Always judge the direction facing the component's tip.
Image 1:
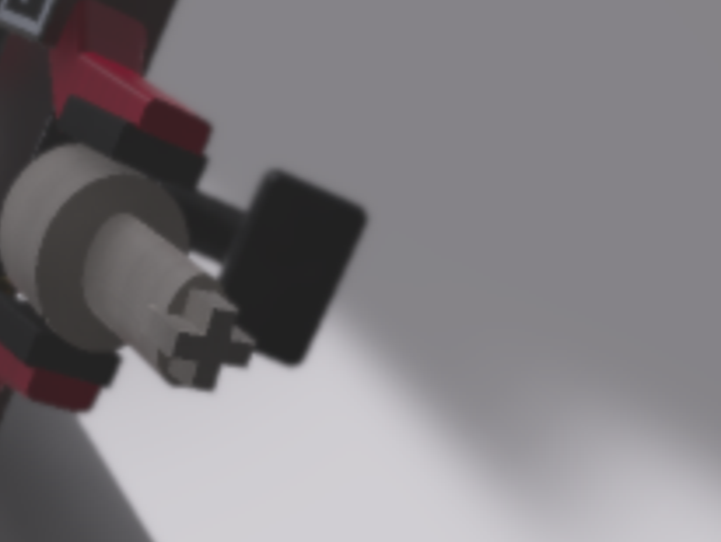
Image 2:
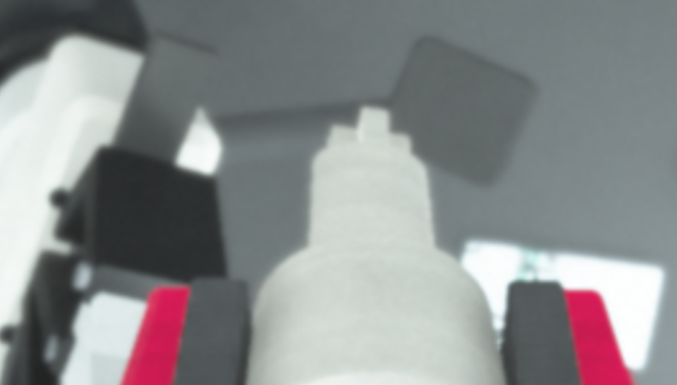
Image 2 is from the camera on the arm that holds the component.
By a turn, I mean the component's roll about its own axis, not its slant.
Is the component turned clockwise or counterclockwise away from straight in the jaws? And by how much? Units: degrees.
Counterclockwise, 10°
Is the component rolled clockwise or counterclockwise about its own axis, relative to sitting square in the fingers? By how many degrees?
Counterclockwise, 10°
